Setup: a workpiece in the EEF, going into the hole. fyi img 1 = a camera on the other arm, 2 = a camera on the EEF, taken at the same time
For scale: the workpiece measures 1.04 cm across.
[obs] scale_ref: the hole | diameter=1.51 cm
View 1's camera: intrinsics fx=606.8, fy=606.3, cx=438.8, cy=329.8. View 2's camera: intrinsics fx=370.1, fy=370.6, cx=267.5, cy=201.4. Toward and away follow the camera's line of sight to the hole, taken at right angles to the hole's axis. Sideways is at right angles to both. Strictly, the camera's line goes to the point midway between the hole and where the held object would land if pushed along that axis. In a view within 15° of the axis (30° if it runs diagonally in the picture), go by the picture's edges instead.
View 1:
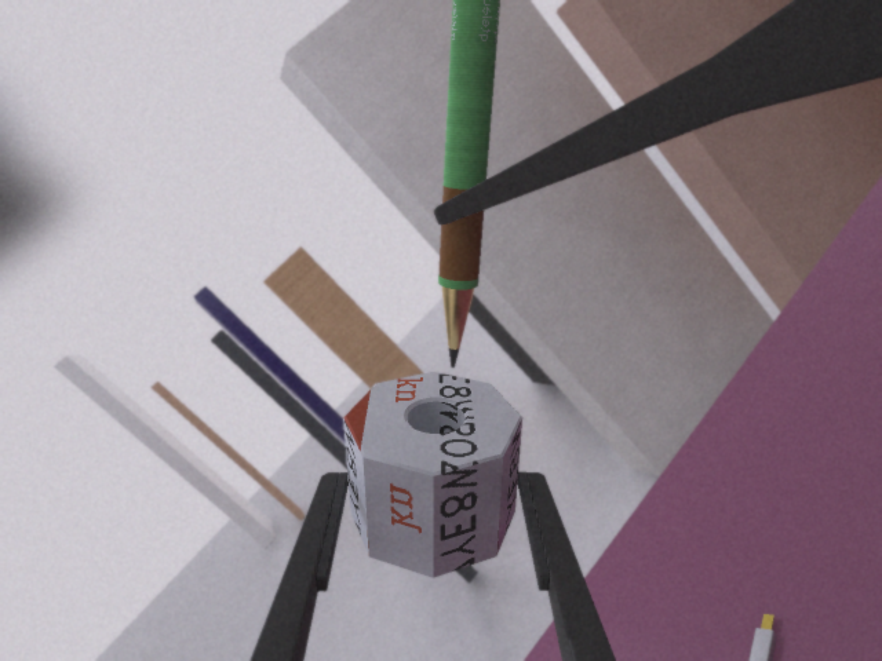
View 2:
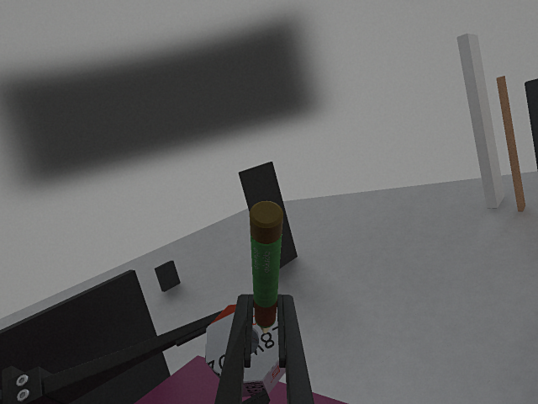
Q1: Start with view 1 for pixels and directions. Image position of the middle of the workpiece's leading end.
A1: (452, 367)

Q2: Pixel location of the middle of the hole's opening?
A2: (436, 414)

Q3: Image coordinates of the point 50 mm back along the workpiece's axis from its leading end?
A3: (465, 179)

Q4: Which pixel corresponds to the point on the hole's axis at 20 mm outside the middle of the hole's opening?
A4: (436, 346)

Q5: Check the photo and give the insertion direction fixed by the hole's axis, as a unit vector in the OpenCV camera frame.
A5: [0.00, 0.90, 0.44]

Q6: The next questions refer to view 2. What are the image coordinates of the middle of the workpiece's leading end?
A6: (265, 334)

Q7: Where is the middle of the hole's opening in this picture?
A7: (245, 341)

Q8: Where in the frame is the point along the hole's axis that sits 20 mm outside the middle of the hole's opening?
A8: (239, 328)

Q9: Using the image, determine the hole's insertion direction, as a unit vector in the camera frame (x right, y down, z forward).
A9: [0.09, 0.62, 0.78]

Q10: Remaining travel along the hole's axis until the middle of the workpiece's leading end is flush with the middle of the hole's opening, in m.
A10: 0.008 m

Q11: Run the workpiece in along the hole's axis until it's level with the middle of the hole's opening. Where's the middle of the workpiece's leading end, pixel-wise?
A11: (266, 339)

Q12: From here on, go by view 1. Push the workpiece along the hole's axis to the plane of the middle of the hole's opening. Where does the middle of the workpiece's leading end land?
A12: (452, 392)

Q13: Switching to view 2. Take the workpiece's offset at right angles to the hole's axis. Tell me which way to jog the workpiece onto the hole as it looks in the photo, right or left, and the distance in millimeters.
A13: Left, 11 millimeters

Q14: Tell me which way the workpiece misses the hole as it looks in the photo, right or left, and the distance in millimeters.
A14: Right, 11 millimeters

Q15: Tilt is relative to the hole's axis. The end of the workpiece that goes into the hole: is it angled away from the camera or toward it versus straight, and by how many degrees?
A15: Away from the camera, 2°

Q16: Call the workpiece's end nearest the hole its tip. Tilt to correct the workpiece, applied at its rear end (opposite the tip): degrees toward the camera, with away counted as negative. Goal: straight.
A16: -2°

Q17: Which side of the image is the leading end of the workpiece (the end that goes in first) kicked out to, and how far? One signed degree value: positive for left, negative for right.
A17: 5°

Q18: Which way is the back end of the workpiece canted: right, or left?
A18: It's canted right.

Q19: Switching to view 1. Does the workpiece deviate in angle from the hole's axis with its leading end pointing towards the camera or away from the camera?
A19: Towards
